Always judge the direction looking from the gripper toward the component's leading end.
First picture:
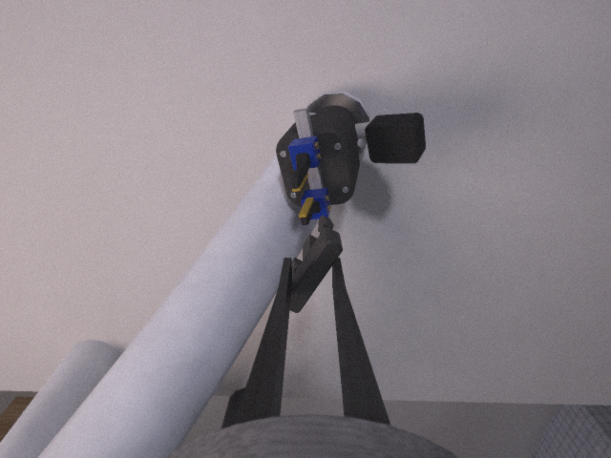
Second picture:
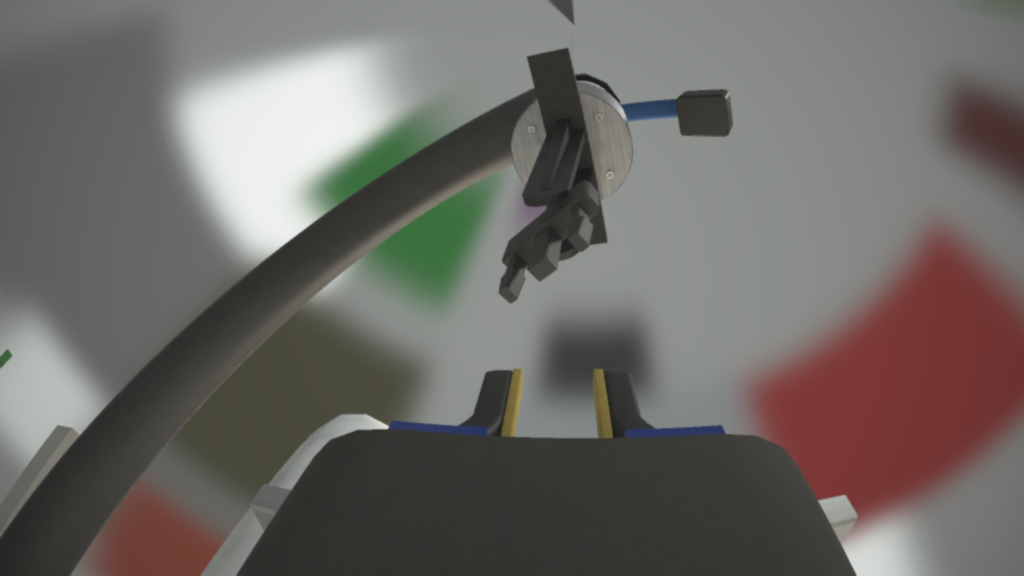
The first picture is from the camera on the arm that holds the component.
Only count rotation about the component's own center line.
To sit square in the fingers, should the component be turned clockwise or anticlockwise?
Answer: anticlockwise
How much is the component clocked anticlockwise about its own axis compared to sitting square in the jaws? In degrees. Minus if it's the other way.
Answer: -30
